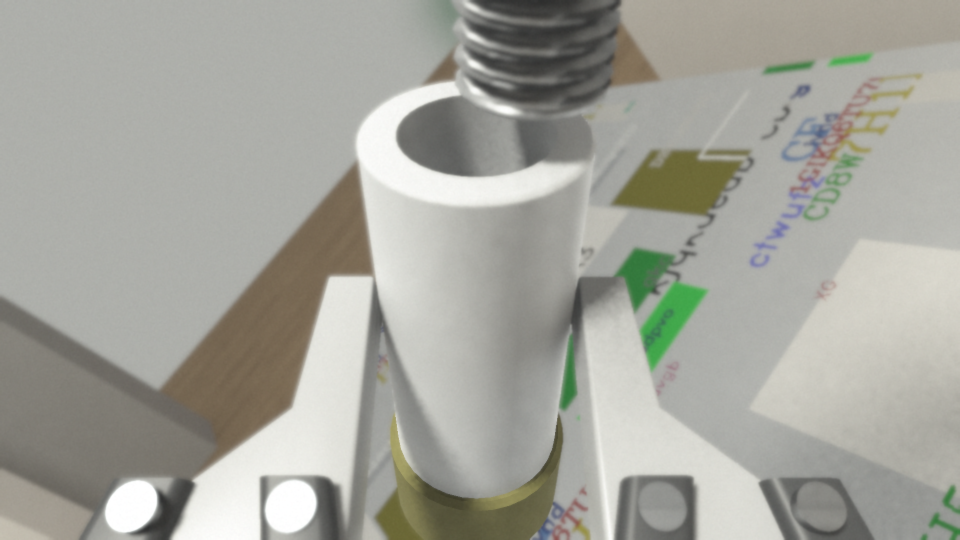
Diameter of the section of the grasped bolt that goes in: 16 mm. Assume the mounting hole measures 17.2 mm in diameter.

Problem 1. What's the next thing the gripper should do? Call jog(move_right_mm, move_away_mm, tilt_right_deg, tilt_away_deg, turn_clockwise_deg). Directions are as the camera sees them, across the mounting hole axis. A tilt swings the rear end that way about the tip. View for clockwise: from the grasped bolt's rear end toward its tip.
jog(-5.6, -0.5, 0, 0, 0)

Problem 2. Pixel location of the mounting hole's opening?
x=476, y=132

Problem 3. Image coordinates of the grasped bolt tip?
x=532, y=85

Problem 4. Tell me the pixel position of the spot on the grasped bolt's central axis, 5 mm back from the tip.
x=535, y=36

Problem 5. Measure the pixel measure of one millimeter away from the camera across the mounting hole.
4.8

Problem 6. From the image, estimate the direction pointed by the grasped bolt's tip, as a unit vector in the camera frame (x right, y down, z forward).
[0.00, 0.74, 0.67]

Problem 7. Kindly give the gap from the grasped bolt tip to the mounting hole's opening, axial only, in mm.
5.1

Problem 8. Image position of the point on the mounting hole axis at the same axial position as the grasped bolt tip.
x=476, y=86

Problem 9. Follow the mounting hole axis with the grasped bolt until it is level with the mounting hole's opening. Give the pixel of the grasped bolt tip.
x=529, y=130

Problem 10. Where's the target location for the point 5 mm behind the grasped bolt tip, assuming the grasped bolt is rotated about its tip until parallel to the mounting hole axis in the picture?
x=535, y=36

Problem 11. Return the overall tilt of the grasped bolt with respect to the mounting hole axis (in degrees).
0
